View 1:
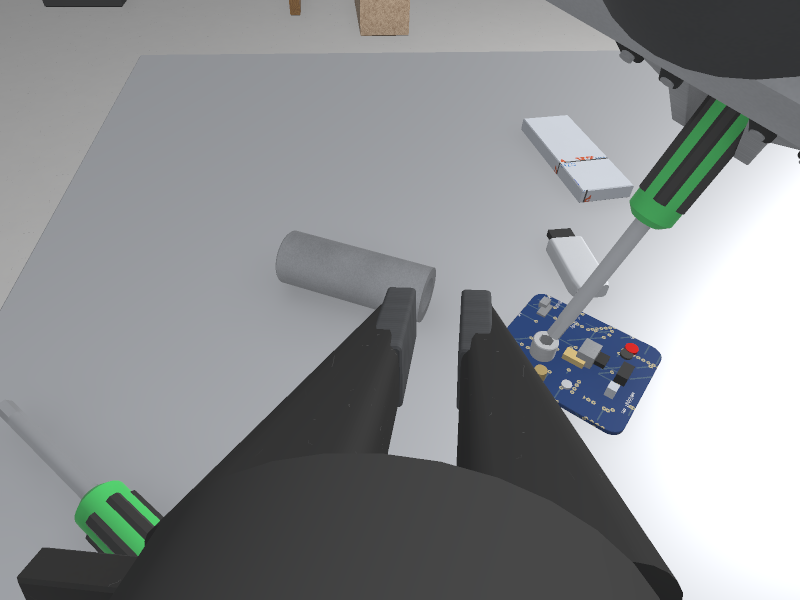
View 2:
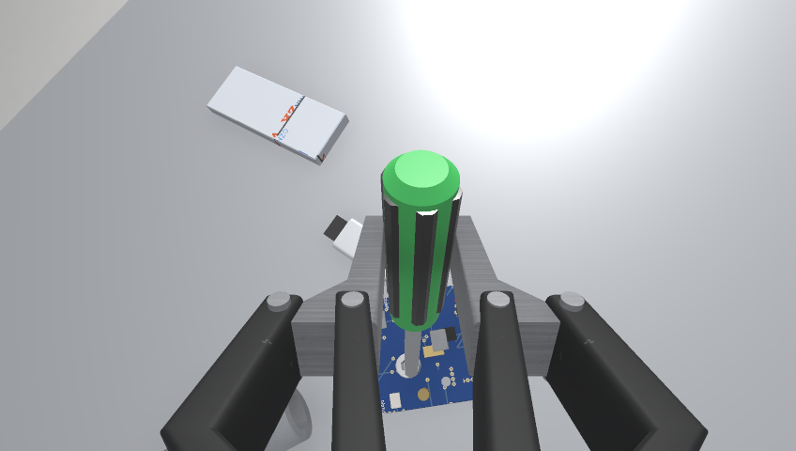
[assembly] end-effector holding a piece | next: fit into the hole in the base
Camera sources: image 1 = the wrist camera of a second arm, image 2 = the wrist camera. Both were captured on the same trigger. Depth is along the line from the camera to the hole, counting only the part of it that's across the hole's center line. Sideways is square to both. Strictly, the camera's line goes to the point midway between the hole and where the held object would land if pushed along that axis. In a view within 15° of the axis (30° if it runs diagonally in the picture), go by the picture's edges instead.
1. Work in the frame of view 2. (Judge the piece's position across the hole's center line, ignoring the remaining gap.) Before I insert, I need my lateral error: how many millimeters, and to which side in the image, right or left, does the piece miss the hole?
3 mm, right
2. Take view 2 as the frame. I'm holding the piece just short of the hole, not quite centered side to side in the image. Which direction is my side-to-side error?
Rightward.
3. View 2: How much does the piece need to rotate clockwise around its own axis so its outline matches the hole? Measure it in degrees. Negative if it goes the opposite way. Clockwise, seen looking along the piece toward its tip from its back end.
-7
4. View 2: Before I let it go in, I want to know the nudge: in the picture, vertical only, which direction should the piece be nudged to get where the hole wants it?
Up
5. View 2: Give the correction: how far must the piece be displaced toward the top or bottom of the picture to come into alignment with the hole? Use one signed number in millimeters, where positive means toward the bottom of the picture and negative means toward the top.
-3 mm
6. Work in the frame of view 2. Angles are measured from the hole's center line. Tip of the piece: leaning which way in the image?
Left
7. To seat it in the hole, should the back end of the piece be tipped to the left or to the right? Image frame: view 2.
left
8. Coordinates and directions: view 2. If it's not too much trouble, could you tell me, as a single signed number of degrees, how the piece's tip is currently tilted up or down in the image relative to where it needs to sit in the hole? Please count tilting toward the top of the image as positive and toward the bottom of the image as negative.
-20°
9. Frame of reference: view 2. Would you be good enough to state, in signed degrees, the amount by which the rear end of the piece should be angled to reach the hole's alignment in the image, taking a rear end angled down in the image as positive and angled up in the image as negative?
+20°
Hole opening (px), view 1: (546, 339)
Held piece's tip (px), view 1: (552, 335)
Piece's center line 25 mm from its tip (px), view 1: (584, 295)
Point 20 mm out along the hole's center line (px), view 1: (556, 310)
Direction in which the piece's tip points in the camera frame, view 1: [-0.40, 0.73, 0.56]
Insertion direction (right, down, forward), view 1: [-0.04, 0.70, 0.71]
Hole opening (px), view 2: (407, 365)
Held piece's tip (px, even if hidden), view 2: (411, 371)
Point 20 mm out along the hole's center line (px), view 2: (400, 366)
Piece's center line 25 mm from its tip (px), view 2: (412, 352)
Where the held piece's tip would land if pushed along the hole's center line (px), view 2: (413, 371)
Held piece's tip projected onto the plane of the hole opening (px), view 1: (548, 347)
